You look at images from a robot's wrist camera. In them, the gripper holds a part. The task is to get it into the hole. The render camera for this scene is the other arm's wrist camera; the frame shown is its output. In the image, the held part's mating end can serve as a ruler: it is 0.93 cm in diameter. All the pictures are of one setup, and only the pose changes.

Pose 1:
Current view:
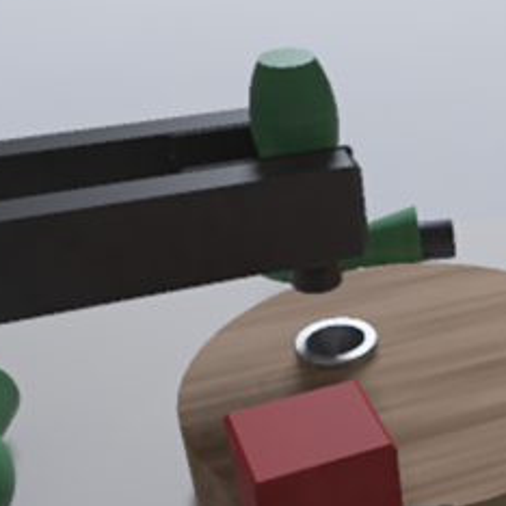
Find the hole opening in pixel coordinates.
(335, 339)
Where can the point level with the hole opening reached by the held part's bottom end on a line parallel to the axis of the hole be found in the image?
(321, 313)

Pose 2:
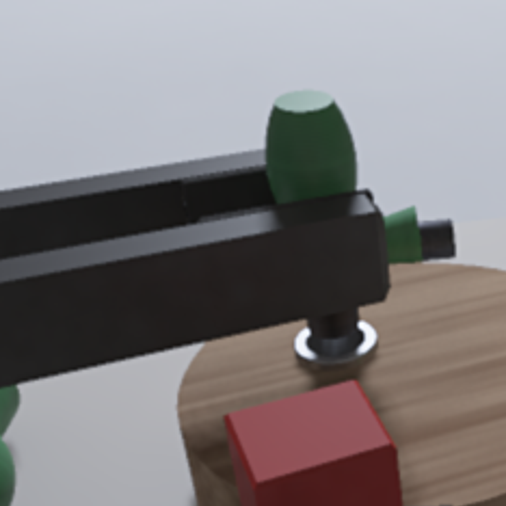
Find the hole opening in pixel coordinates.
(335, 339)
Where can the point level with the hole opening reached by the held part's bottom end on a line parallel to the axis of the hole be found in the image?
(335, 339)

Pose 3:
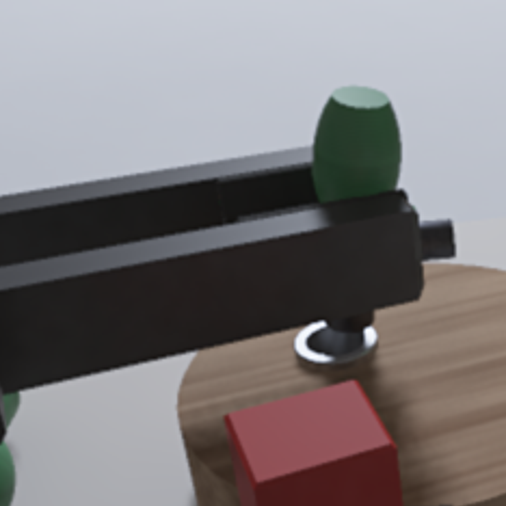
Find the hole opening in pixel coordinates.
(335, 339)
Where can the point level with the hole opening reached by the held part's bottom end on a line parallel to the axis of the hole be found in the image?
(350, 335)

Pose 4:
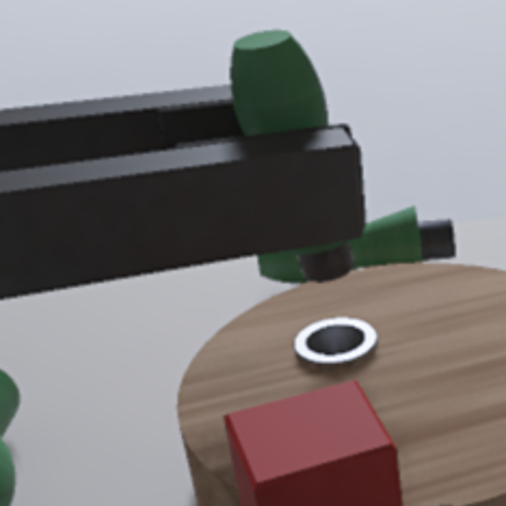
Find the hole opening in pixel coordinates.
(335, 339)
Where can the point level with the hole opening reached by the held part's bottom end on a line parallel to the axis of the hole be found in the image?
(336, 322)

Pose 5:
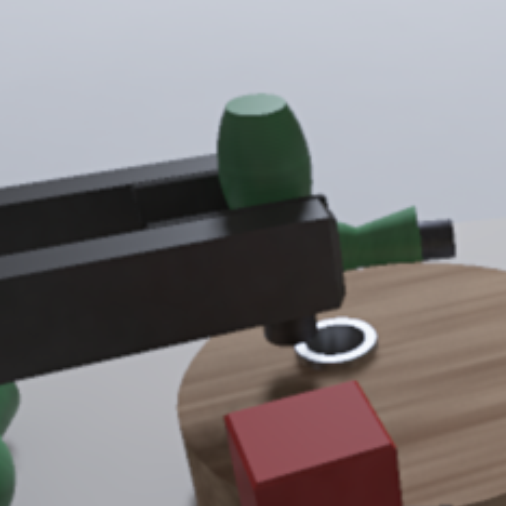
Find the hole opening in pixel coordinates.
(335, 339)
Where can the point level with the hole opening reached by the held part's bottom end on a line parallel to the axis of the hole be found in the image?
(294, 348)

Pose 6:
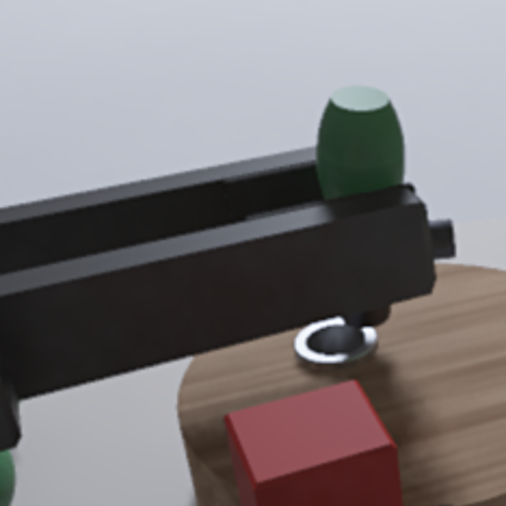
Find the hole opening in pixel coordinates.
(335, 339)
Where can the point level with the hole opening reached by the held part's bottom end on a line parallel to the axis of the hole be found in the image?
(366, 331)

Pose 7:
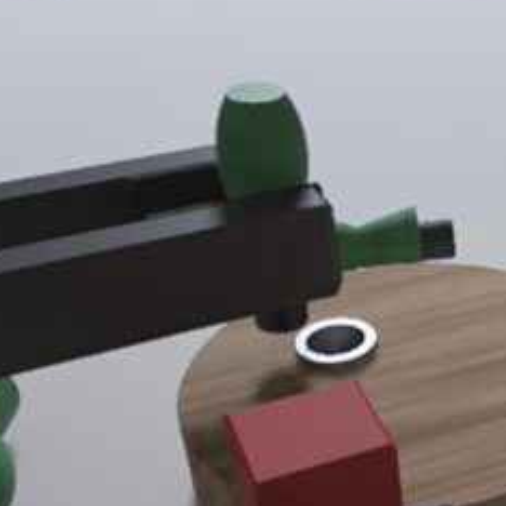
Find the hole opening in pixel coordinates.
(335, 339)
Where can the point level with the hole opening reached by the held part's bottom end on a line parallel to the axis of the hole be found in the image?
(285, 340)
